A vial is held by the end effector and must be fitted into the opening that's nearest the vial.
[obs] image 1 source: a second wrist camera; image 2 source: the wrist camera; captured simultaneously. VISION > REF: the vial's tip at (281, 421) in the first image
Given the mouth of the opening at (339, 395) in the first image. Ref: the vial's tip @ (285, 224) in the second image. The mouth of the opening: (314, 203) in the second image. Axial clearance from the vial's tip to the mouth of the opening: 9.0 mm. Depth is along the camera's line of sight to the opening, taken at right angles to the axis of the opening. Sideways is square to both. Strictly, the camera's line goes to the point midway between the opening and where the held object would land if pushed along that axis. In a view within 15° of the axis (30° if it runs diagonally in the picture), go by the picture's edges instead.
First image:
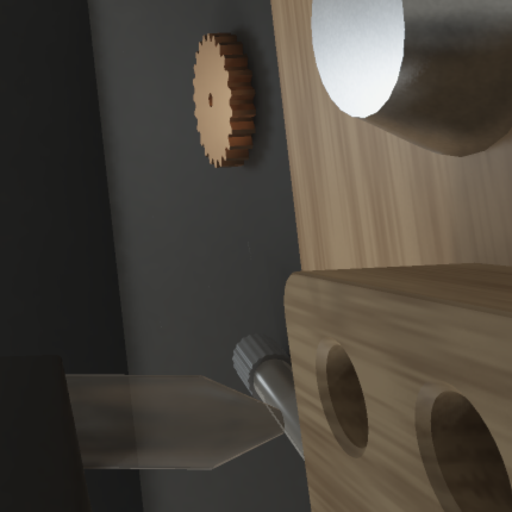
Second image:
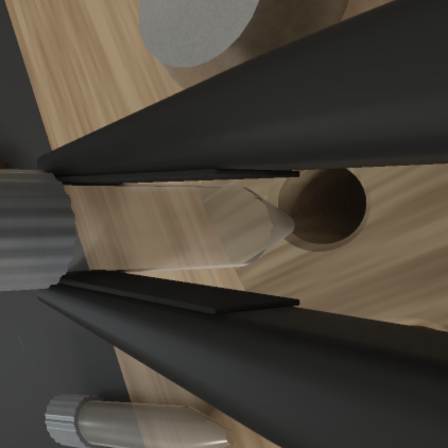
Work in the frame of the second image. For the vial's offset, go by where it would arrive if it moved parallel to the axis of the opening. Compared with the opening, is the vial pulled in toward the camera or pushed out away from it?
Pulled in
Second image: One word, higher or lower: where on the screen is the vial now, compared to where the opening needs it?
lower
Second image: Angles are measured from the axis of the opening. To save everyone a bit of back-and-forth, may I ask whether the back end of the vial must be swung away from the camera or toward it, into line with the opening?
Toward
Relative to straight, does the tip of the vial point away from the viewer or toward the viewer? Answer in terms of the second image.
toward
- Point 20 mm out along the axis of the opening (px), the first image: (207, 401)
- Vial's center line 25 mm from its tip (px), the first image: (114, 420)
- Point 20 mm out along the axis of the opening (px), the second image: (233, 203)
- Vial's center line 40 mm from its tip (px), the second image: (75, 228)
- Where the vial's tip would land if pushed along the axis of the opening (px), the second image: (320, 223)
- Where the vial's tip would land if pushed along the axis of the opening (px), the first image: (340, 418)
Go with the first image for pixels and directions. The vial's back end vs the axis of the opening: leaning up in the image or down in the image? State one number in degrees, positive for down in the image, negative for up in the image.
-3
